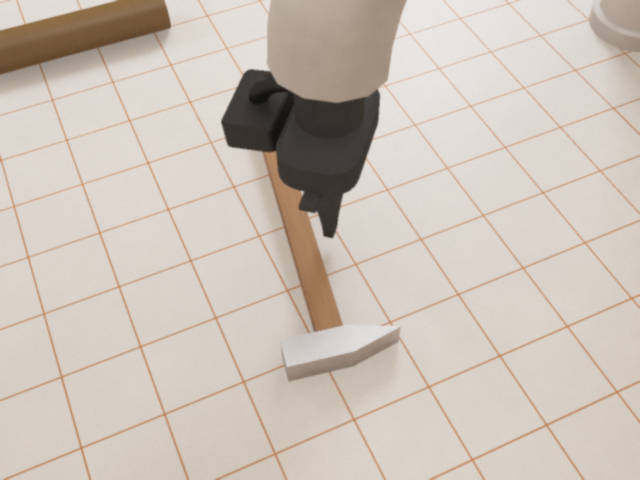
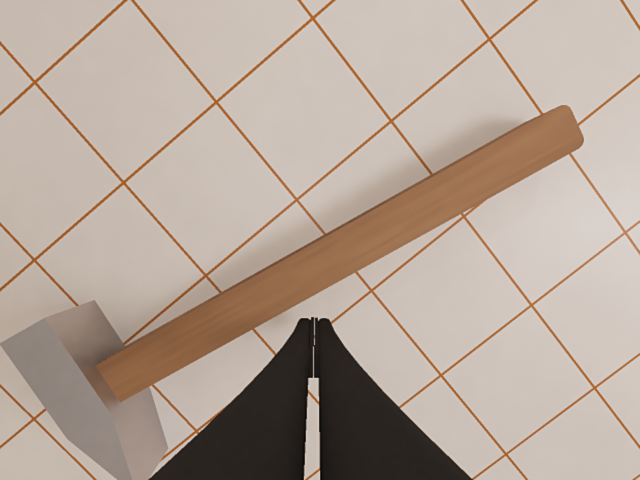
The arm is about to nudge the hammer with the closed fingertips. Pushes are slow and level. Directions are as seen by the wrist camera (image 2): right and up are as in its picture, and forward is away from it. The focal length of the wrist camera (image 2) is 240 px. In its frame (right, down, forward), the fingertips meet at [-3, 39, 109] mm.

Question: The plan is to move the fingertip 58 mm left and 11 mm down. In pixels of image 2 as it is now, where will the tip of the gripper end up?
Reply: [186, 349]

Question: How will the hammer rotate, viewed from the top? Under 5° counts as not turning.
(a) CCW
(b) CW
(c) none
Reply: a

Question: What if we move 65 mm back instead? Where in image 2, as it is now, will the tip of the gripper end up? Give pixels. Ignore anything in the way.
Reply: [305, 451]

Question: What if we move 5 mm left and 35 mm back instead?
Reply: [295, 367]

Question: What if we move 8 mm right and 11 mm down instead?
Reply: [331, 349]

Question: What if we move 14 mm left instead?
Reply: [283, 326]

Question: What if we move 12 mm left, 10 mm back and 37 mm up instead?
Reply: [285, 245]
